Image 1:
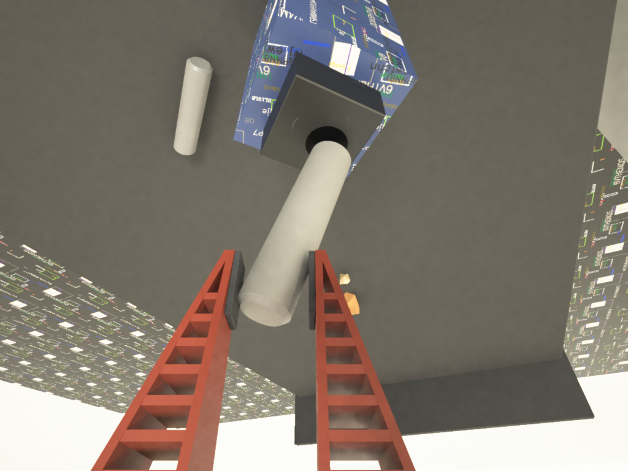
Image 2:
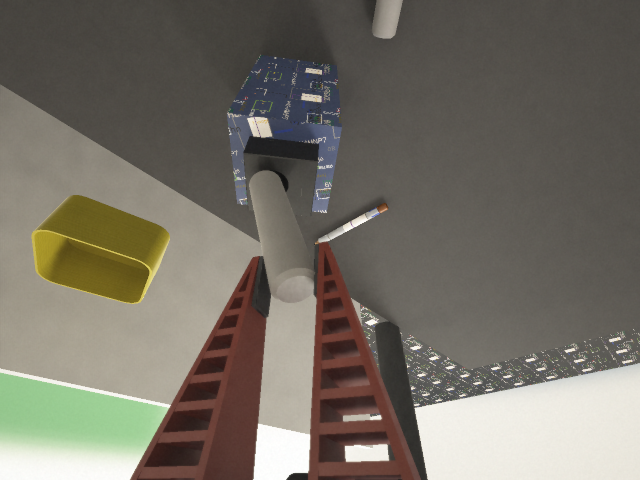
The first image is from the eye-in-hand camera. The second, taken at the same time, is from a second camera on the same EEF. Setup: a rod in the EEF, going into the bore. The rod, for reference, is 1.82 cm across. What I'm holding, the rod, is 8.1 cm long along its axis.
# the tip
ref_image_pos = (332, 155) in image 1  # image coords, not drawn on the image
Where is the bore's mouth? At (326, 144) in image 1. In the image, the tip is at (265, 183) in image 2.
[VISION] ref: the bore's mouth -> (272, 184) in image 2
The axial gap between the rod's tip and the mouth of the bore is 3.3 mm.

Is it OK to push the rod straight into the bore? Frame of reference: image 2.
No. Tilt the rod's back end 14 deg to the left and 11 deg away from the viewer, pivoting on its tip. Shift the rod 4.1 mm to the right and 1.4 mm away from the viewer. Then slide it straight in.
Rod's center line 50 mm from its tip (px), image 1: (294, 240)
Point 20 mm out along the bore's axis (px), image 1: (328, 174)
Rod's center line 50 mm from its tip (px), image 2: (280, 237)
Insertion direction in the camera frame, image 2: [0.02, -0.72, 0.69]
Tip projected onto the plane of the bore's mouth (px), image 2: (266, 180)
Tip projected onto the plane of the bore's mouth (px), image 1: (331, 151)
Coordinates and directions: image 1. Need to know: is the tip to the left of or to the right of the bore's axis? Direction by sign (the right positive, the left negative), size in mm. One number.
+2.1
